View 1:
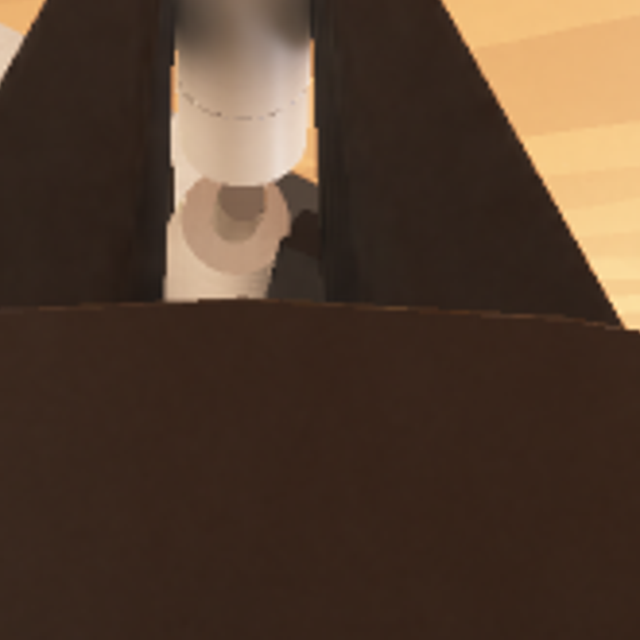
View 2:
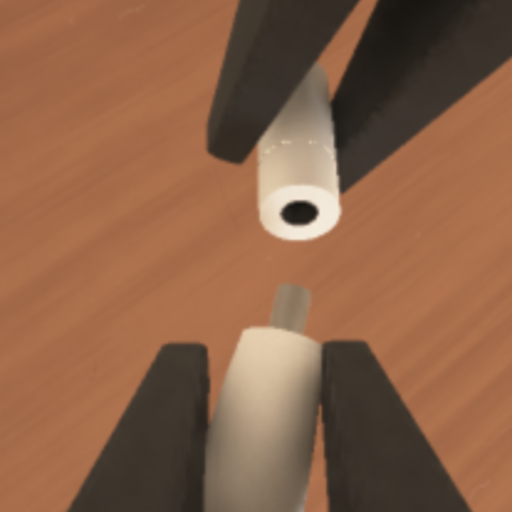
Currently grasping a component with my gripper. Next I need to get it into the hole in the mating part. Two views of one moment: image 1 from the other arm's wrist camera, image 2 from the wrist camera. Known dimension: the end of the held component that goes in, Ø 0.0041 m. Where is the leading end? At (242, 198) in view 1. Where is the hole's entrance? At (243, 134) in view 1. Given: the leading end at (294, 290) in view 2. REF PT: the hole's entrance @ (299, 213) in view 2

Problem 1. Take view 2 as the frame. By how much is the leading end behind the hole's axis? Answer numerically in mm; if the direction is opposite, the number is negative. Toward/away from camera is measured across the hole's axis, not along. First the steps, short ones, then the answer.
View 2: leading end at (294, 290), hole at (299, 213)
View 1: leading end at (242, 198), hole at (243, 134)
Let g be the gap along the axis, d the offset away from view 2's camera, and s the offset to the right in view 2
s ≈ -1.0 mm
In view 2 it looks 8.8 mm out along the axis: 0.74 g + 0.68 d = 8.8
In view 1 it looks 5.1 mm out along the axis: 0.64 g - 0.68 d + 0.35 s = 5.1
Solving: g = 10.3 mm, d = 1.7 mm
=> 1.7

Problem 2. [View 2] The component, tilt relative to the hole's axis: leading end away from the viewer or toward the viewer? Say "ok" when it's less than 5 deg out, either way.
toward

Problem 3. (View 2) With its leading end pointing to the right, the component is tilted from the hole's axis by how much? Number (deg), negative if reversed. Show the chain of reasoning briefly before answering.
Leading end at (294, 290)
20 mm back along its center line: (256, 460)
If it were straight, that would be at (301, 446)
The difference has a component of 47.8 px to the left
At about 9.55 px/mm, that's 47.8 / 9.55 = 5.0 mm
Its rear end leans asin(5.0 / 20) = 14° that way, so its leading end points to the right
=> 14
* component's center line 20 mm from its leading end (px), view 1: (222, 258)
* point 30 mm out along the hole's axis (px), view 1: (243, 352)
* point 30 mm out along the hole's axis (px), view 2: (310, 434)
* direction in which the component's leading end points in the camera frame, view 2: [0.23, -0.92, 0.31]
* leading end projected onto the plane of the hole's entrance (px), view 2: (291, 223)
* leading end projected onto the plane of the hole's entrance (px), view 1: (242, 114)
